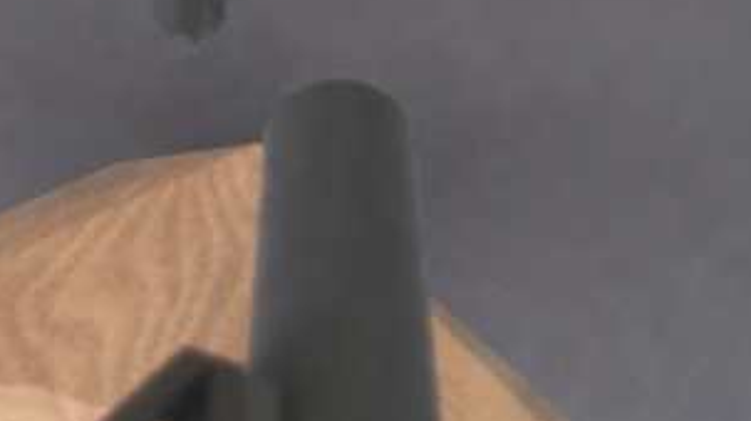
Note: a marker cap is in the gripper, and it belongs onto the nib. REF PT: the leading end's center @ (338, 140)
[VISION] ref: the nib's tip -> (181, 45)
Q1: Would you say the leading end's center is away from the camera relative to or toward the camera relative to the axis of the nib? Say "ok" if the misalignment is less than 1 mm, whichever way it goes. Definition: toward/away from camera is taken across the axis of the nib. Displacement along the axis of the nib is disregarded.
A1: away

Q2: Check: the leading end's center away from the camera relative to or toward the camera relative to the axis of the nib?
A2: away

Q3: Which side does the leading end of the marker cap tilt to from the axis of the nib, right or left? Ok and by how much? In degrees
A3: 0 degrees

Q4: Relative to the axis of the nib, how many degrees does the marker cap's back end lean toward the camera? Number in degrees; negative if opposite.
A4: 2

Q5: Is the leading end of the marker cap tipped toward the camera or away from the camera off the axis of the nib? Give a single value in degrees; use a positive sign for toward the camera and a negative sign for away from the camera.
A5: -2
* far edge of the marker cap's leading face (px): (330, 198)
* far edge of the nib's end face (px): (181, 56)
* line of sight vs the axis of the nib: 34 degrees

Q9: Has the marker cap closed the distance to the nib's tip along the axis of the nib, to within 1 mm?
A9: yes
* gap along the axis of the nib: 0 mm
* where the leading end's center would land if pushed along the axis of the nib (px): (338, 137)
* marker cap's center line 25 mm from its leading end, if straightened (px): (338, 391)
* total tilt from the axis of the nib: 2 degrees
